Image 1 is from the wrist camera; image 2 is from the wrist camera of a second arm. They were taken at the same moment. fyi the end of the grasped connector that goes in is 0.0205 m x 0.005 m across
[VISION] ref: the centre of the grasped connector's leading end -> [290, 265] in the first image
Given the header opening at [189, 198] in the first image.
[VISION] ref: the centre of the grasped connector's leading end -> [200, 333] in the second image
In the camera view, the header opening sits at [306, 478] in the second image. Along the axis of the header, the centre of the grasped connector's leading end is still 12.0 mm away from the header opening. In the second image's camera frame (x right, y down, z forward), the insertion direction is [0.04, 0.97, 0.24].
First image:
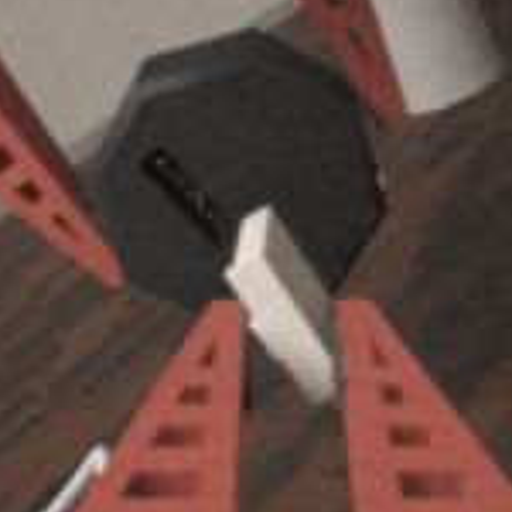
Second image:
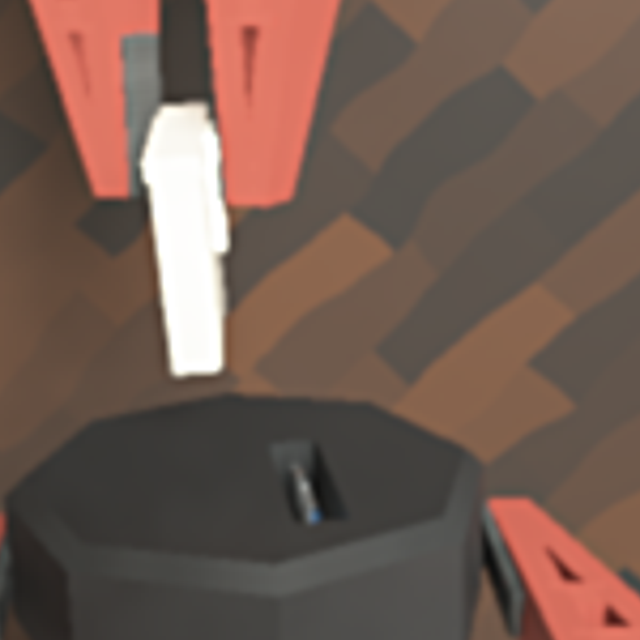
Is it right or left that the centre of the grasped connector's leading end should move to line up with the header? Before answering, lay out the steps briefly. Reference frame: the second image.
Leading end at [200, 333], header at [306, 478]
Gap along the axis ≈ 12.0 mm
Pushed straight in, it lands at [205, 434]
Its miss has a component of 99.0 px left
Scale that way ≈ 9.24 px/mm
Offset = 99.0 / 9.24 = 10.7 mm
So: Right
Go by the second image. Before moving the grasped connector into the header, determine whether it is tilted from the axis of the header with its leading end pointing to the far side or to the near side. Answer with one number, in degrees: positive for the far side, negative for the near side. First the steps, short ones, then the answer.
If it were straight, the grasped connector would be seen about 74° from end-on
It's seen about 66° from end-on
Its tail end leans 74 - 66 = 8° to the near side, so its leading end points to the far side
So: 8
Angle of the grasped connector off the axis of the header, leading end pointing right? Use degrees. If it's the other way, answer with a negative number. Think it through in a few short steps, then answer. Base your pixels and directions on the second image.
Leading end at [200, 333]
20 mm back along its center line: [181, 160]
If it were straight, that would be at [191, 154]
The difference has a component of 9.5 px left
At about 9.39 px/mm, that's 9.5 / 9.39 = 1.0 mm
Its tail end leans asin(1.0 / 20) = 3° that way, so its leading end points right
So: 3
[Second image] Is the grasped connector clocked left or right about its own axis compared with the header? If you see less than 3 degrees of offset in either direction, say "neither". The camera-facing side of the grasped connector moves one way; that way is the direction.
Left
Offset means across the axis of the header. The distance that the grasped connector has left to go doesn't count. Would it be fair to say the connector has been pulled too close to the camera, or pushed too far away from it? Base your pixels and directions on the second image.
pushed
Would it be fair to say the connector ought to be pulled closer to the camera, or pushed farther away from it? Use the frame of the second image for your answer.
pulled
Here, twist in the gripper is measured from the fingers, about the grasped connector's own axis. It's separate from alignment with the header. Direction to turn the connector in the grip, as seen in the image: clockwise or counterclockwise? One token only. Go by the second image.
clockwise
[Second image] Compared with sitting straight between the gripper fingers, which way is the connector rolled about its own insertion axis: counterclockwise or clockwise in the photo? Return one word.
counterclockwise
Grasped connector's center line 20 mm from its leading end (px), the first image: [288, 320]
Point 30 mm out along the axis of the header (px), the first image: [173, 296]
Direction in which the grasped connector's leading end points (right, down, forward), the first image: [0.07, -0.24, 0.97]
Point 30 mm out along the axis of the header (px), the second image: [298, 187]
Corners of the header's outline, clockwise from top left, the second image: [268, 443], [315, 440], [351, 519], [295, 523]
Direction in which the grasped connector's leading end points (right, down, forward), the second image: [0.10, 0.92, 0.38]
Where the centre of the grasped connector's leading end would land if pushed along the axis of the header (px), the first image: [288, 229]
